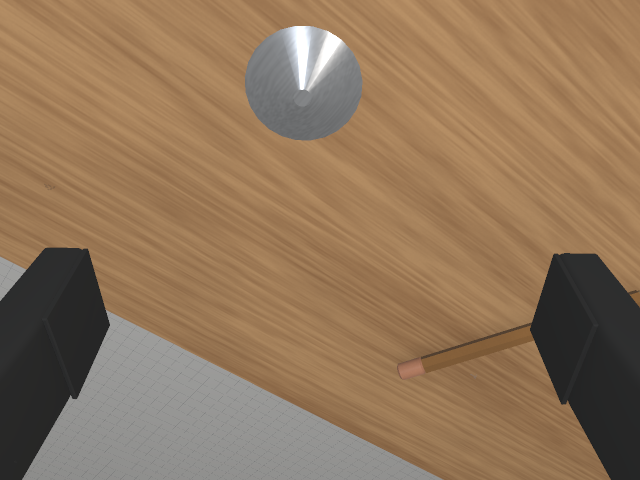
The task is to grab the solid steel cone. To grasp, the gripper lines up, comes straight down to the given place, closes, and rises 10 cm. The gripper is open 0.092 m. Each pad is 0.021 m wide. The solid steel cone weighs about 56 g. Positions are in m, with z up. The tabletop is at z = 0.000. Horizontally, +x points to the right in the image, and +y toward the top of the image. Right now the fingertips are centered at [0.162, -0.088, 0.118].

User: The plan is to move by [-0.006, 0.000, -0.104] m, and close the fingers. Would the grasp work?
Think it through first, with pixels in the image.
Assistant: Open fingertips: [178, 99] and [433, 102]
Their height above the table: 0.014 m
Way in: clear.
Between the pads: nothing. They close 0.002 m short of it.
Answer: No.
